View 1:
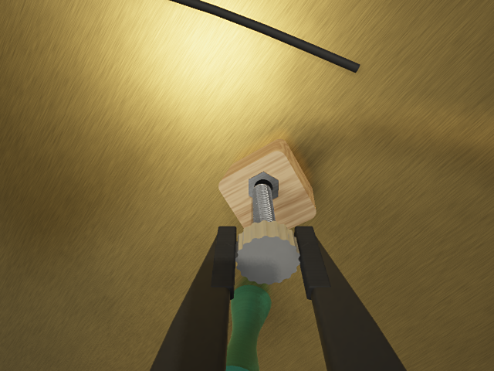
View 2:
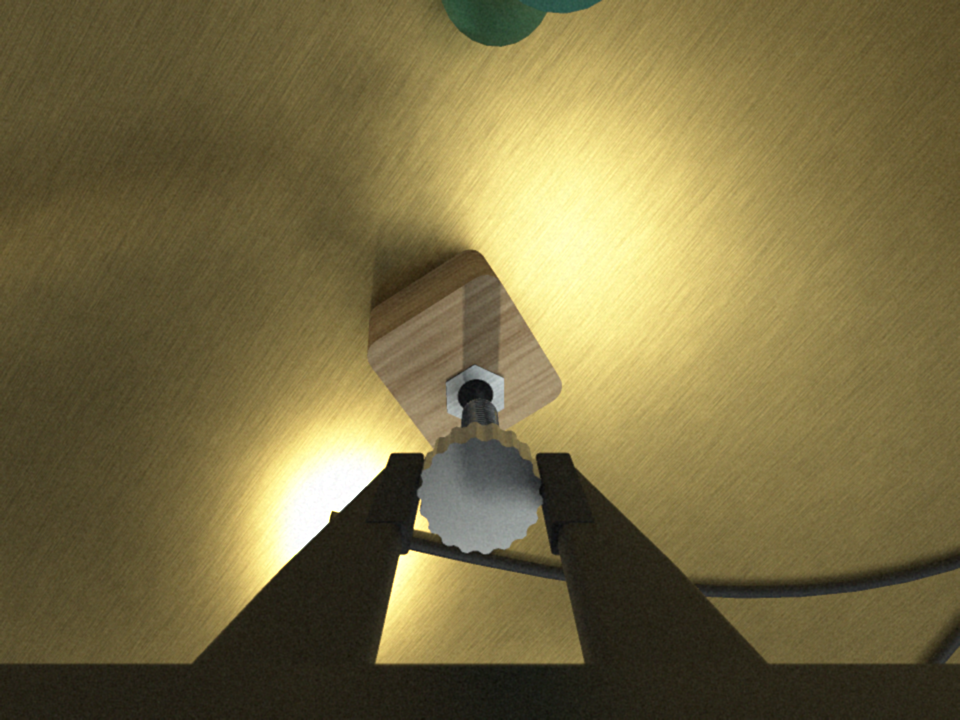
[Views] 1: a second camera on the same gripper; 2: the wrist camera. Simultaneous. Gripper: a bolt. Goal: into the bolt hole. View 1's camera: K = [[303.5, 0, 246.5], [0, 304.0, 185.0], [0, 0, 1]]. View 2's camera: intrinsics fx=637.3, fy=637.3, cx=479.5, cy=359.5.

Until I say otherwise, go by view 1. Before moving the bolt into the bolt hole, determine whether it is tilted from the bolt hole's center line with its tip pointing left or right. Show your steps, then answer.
Tip at (261, 191)
50 mm back along its center line: (266, 245)
If it were straight, that would be at (251, 230)
The difference has a component of 18.4 px right
At about 2.15 px/mm, that's 18.4 / 2.15 = 8.6 mm
Its back end leans asin(8.6 / 50) = 10° that way, so its tip points left
=> Left

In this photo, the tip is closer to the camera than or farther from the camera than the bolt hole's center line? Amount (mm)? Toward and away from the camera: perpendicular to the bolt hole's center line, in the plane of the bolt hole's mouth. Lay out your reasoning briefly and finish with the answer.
View 1: tip at (261, 191), bolt hole at (263, 188)
View 2: tip at (480, 415), bolt hole at (475, 395)
Let g be the gap along the axis, d the offset away from view 1's camera, and s the offset to the right in view 1
s ≈ -0.3 mm
In view 1 it looks 2.3 mm out along the axis: 0.36 g + 0.93 d = 2.3
In view 2 it looks 6.5 mm out along the axis: 0.44 g - 0.79 d - 0.43 s = 6.5
Solving: g = 11.2 mm, d = -1.8 mm
=> Closer, 1.8 mm

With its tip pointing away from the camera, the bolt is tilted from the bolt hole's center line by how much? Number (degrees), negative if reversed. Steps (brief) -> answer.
Tip at (261, 191)
50 mm back along its center line: (266, 245)
If it were straight, that would be at (251, 230)
The difference has a component of 11.6 px farther from the camera
At about 1.87 px/mm, that's 11.6 / 1.87 = 6.2 mm
Its back end leans asin(6.2 / 50) = 7° that way, so its tip points closer to the camera
=> -7

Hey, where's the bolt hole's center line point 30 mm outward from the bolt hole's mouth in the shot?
(258, 206)

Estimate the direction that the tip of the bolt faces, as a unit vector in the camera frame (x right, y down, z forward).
[0.00, -0.49, 0.87]

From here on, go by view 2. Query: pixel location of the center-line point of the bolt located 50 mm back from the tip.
(480, 478)

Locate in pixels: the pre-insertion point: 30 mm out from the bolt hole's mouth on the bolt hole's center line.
(489, 438)

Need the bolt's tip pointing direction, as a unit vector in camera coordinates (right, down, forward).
[0.00, -0.22, 0.97]

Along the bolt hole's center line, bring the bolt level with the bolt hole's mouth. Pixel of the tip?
(475, 400)

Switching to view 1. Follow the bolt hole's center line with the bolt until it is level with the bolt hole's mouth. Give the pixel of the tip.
(263, 185)
